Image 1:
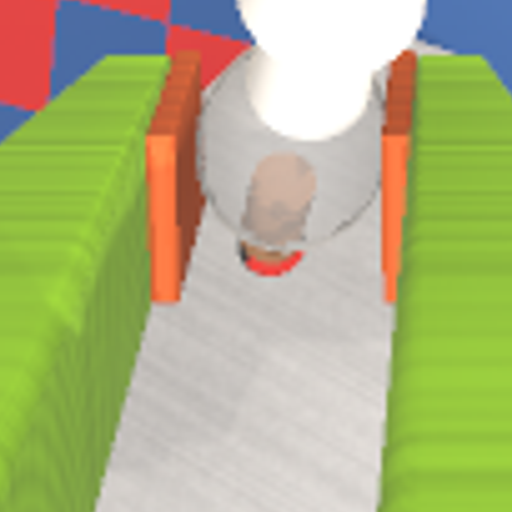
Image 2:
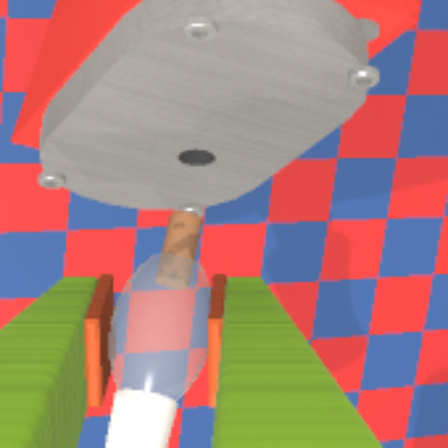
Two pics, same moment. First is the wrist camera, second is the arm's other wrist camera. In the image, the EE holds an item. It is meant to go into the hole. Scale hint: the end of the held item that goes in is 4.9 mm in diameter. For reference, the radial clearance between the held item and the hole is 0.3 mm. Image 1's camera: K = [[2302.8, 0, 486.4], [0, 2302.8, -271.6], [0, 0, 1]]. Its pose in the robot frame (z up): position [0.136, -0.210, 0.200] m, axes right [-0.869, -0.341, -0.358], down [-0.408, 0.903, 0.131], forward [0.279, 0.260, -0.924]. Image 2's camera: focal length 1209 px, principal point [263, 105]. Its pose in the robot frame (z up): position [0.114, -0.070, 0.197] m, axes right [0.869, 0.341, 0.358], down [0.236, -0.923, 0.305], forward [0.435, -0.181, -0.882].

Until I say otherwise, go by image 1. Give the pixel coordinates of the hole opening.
[272, 243]
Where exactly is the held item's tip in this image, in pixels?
[270, 235]
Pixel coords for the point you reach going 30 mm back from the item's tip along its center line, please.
[313, 62]
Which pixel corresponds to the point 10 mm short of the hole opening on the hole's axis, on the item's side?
[262, 196]
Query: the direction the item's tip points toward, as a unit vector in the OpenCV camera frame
[-0.17, 0.57, 0.80]
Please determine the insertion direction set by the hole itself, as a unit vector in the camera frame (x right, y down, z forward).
[0.00, 0.56, 0.83]
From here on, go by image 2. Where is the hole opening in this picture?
[196, 157]
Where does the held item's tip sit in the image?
[186, 217]
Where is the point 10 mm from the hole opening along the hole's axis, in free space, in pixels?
[195, 218]
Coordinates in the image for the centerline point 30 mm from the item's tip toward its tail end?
[141, 421]
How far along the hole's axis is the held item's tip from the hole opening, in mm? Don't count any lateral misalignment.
12 mm
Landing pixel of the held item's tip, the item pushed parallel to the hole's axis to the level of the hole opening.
[188, 146]
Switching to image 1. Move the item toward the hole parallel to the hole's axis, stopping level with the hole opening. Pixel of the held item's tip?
[281, 288]
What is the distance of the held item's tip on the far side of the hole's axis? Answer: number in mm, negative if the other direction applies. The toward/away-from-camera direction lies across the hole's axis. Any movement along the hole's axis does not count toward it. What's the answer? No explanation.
-4
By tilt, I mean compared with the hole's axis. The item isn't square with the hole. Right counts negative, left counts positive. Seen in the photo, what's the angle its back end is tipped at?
-10°
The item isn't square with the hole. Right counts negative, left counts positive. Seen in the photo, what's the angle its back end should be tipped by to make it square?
10°
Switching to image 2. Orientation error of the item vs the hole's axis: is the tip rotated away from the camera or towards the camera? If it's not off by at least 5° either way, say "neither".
neither
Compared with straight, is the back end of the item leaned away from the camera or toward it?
Away from the camera
